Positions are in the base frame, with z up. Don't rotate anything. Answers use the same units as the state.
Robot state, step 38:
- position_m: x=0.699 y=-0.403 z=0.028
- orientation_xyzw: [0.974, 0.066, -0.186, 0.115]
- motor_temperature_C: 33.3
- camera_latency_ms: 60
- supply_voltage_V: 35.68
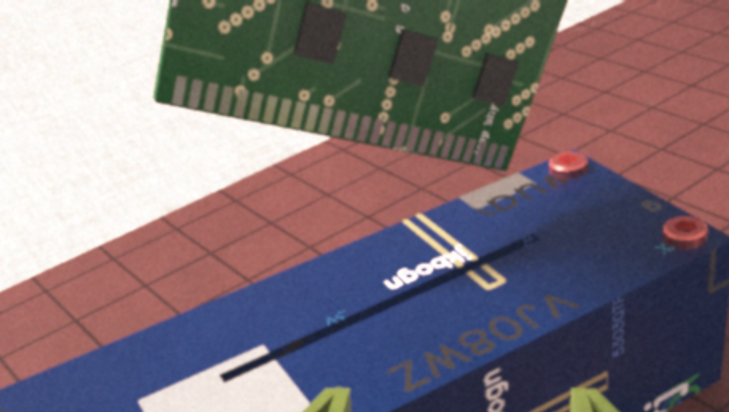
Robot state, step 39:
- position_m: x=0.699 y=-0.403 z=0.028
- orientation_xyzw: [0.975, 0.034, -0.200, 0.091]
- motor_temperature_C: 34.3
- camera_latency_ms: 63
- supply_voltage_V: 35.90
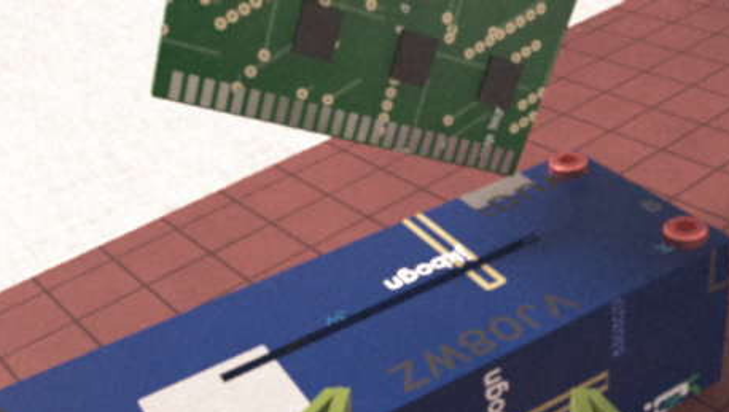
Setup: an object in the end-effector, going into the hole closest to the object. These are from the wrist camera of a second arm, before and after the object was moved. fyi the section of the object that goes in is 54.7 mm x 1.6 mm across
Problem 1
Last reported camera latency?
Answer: 63 ms

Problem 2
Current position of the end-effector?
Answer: x=0.699 y=-0.403 z=0.028

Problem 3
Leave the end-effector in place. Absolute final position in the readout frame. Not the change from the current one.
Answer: x=0.699 y=-0.403 z=0.028
